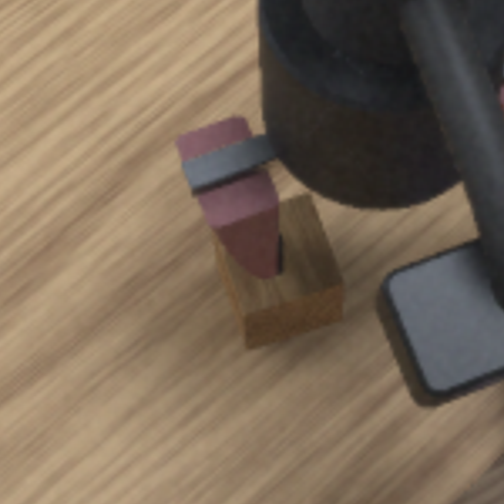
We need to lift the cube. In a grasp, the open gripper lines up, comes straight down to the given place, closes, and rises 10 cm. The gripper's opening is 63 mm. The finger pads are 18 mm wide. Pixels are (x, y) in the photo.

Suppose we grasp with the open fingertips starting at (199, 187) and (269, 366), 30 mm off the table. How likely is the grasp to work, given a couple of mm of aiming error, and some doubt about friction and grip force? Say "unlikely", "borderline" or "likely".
borderline
